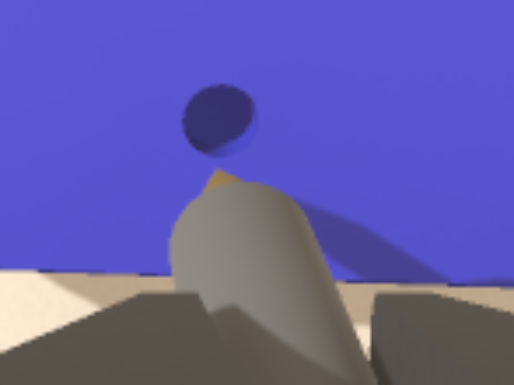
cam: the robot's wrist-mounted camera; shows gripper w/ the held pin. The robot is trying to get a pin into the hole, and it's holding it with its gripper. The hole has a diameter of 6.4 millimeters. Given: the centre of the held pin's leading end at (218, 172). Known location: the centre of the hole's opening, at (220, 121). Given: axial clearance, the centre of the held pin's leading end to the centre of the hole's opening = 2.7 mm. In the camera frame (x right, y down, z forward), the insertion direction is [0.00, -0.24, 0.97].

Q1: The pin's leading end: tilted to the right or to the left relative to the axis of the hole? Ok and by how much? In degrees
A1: 0.0°
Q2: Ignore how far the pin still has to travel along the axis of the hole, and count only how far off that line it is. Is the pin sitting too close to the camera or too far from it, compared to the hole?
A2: Too far
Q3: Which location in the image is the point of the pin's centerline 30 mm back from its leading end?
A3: (269, 341)
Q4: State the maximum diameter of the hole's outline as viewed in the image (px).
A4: 77 px
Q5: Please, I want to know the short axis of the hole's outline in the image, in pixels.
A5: 72 px
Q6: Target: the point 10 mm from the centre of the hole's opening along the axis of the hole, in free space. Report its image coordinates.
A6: (234, 162)
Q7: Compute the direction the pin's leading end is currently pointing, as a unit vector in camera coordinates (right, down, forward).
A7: [0.00, -0.24, 0.97]
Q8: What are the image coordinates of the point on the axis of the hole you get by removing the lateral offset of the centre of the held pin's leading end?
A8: (224, 131)
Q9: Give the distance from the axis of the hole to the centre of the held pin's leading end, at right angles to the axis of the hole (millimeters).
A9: 3.6 mm
